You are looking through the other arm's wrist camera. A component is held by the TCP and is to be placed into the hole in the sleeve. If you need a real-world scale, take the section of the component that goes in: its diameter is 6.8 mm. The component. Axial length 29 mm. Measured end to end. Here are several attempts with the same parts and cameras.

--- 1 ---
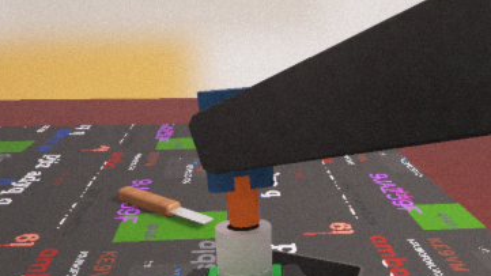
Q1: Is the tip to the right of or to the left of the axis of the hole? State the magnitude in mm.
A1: 0.5 mm right
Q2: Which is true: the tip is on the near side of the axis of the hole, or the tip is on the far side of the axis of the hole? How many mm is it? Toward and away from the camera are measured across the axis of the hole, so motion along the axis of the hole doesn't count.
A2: 1.6 mm to the near side
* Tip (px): (245, 222)
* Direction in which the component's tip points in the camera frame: [0.08, 0.96, 0.26]
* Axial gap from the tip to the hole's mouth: 1.4 mm

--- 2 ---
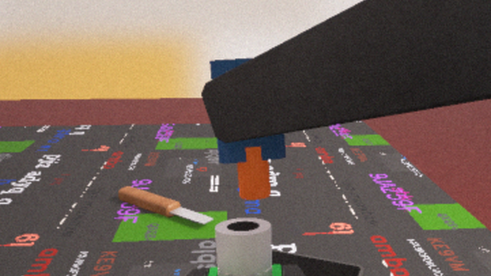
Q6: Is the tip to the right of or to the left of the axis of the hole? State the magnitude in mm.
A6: 3.0 mm right
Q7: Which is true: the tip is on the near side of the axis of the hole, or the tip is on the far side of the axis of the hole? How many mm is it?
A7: 1.7 mm to the near side
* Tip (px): (255, 196)
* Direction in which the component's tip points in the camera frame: [0.07, 0.97, 0.22]
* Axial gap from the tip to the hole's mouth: 7.3 mm

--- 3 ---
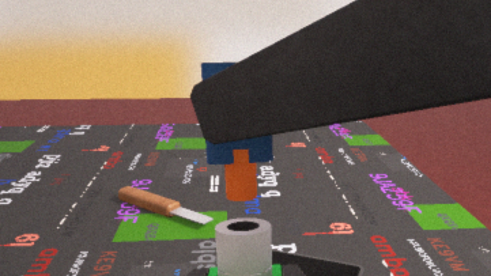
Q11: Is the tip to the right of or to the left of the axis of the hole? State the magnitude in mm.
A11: 0.0 mm
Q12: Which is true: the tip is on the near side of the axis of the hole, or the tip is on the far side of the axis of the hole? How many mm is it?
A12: 0.0 mm
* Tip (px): (241, 197)
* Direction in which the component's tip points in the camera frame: [0.03, 0.97, 0.24]
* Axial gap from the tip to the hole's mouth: 6.7 mm

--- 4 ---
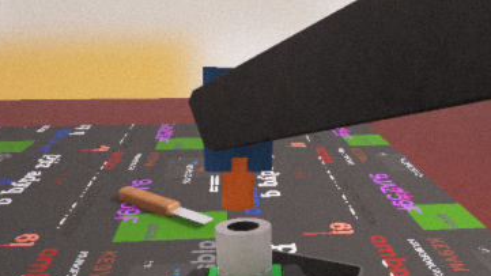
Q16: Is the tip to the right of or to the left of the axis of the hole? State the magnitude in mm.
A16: 0.9 mm left
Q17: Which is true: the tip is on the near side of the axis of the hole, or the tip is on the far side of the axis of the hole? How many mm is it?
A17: 3.3 mm to the near side
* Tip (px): (238, 206)
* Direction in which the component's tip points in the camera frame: [-0.02, 0.97, 0.23]
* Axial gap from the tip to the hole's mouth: 5.5 mm

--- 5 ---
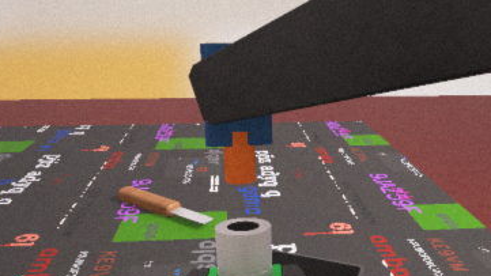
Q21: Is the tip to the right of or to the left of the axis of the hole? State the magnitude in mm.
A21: 0.1 mm left
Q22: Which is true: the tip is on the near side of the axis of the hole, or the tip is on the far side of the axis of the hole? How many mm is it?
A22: 0.0 mm
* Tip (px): (240, 181)
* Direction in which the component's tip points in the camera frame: [0.02, 0.97, 0.24]
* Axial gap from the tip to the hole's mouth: 10.4 mm

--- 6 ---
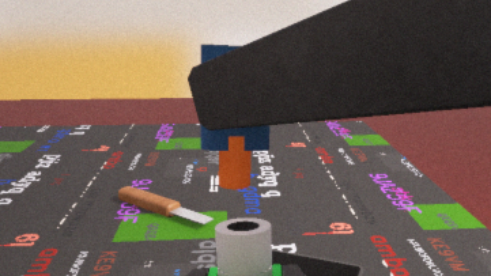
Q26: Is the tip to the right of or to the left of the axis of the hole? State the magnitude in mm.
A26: 1.5 mm left
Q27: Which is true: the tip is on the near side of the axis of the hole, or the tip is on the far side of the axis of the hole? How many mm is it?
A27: 1.6 mm to the near side
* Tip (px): (234, 185)
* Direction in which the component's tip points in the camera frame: [-0.05, 0.96, 0.28]
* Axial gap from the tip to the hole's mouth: 9.9 mm

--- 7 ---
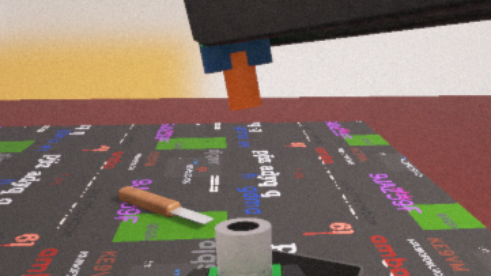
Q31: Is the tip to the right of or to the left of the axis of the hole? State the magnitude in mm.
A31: 1.8 mm right
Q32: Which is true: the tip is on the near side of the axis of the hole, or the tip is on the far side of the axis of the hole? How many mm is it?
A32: 0.5 mm to the near side
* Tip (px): (246, 107)
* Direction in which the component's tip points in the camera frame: [0.17, 0.96, 0.23]
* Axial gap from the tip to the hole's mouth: 26.2 mm

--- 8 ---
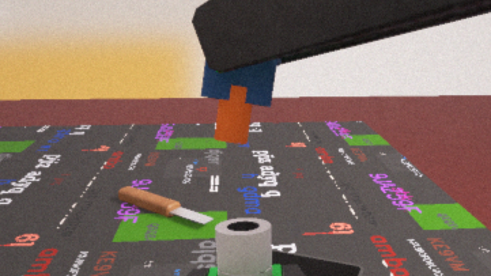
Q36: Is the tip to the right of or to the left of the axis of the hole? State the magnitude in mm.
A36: 1.9 mm left
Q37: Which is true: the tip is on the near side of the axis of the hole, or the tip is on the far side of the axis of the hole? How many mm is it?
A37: 4.1 mm to the near side
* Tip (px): (230, 141)
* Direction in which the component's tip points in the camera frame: [-0.15, 0.98, 0.15]
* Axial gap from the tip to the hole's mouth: 19.7 mm
